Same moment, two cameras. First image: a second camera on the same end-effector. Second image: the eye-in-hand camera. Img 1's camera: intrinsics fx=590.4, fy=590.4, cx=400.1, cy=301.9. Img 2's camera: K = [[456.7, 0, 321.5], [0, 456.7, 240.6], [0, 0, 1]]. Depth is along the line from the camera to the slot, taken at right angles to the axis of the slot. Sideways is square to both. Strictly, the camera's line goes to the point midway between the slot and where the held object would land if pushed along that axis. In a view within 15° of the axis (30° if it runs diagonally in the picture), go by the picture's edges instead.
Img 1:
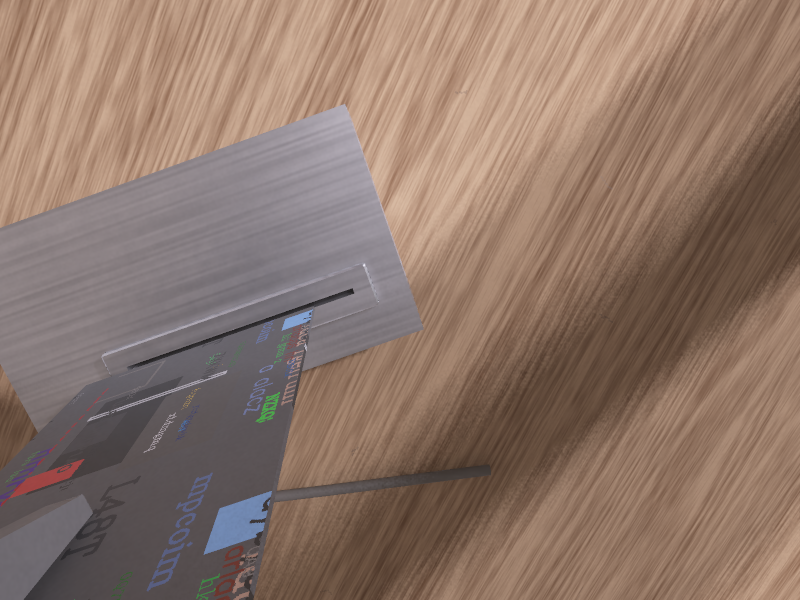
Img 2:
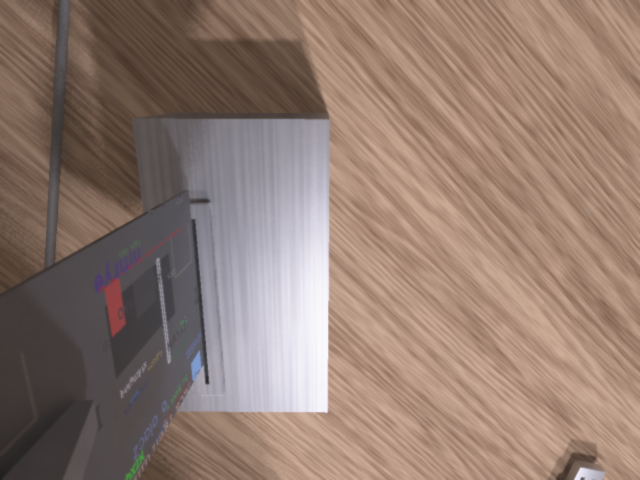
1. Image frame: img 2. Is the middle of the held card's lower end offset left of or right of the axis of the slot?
left
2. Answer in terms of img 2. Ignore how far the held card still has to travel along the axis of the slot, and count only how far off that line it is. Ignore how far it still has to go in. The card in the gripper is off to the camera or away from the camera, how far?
To the camera, 7.4 mm.
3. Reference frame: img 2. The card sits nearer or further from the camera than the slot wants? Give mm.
Nearer, 7.4 mm.
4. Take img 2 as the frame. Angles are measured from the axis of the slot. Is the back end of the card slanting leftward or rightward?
It slants leftward.
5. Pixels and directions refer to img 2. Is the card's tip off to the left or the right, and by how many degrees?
The right, 3°
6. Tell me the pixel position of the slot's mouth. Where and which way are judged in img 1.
(239, 330)
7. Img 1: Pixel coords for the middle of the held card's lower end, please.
(200, 347)
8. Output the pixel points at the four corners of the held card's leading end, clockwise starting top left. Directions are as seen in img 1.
(92, 382), (307, 307), (309, 311), (94, 386)
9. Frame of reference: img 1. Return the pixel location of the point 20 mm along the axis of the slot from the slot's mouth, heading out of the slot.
(217, 359)
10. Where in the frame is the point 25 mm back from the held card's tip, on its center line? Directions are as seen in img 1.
(165, 398)
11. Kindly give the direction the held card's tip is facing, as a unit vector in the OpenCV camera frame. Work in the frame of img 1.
[-0.07, -0.30, 0.95]
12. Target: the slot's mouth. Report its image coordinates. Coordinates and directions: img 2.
(200, 306)
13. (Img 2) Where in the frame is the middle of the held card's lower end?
(195, 281)
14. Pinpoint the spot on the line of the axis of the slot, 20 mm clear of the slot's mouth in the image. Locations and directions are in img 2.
(180, 341)
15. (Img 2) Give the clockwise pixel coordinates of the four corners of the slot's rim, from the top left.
(190, 222), (195, 222), (209, 381), (205, 381)
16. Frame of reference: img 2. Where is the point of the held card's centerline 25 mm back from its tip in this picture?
(160, 323)
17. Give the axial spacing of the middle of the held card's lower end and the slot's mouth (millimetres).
2.3 mm
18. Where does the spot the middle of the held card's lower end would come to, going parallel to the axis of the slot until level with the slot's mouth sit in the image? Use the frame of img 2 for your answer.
(197, 278)
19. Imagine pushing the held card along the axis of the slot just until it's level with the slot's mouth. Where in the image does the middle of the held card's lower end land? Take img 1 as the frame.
(203, 344)
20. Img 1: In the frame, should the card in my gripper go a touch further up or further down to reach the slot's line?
up
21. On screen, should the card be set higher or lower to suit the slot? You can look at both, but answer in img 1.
higher
